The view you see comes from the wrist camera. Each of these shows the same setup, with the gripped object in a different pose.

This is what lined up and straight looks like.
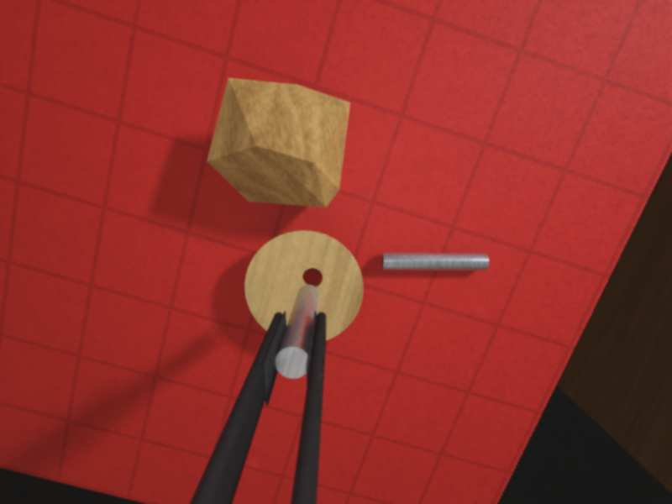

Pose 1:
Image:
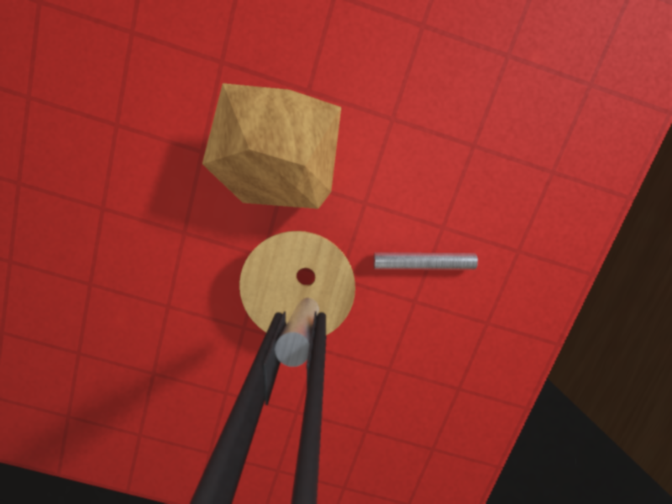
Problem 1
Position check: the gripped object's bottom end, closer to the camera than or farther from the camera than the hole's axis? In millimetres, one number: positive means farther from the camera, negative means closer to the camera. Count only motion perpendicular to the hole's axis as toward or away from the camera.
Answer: 3.6

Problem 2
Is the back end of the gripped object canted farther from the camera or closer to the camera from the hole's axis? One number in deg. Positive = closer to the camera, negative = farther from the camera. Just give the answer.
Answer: 10

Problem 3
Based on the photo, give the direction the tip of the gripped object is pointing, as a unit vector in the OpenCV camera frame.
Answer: [-0.01, -0.04, 1.00]

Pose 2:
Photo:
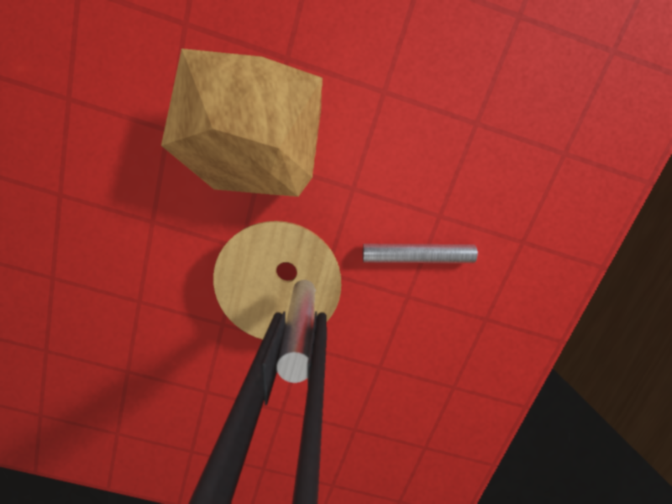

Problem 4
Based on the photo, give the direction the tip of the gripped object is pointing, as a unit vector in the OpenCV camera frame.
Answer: [-0.04, -0.28, 0.96]
